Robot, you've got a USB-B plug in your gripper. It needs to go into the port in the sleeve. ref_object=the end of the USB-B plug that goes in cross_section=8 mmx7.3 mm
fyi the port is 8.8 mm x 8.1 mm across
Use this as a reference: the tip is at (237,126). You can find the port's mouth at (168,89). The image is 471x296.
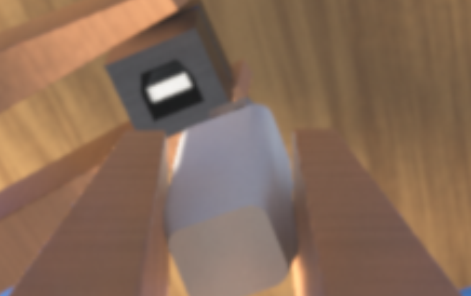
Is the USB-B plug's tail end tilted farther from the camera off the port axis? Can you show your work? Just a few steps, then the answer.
If it were straight, the USB-B plug would be seen about 20° from end-on
It's seen about 16° from end-on
Its tail end leans 20 - 16 = 4° closer to the camera, so its tip points farther from the camera
So: No
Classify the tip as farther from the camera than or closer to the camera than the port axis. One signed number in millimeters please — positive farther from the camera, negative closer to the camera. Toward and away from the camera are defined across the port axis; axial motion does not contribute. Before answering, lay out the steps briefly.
Tip at (237,126), port at (168,89)
Gap along the axis ≈ 17.4 mm
Pushed straight in, it lands at (237,88)
Its miss has a component of 6.6 px closer to the camera
Scale that way ≈ 6.15 px/mm
Offset = 6.6 / 6.15 = 1.1 mm
So: -1.1
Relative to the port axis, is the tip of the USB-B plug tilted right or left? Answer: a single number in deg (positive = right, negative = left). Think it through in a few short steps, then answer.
Tip at (237,126)
30 mm back along its center line: (232,199)
If it were straight, that would be at (238,217)
The difference has a component of 8.0 px left
At about 8.95 px/mm, that's 8.0 / 8.95 = 0.9 mm
Its tail end leans asin(0.9 / 30) = 2° that way, so its tip points right
So: 2
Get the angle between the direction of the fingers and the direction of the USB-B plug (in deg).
6
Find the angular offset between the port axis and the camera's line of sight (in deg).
18
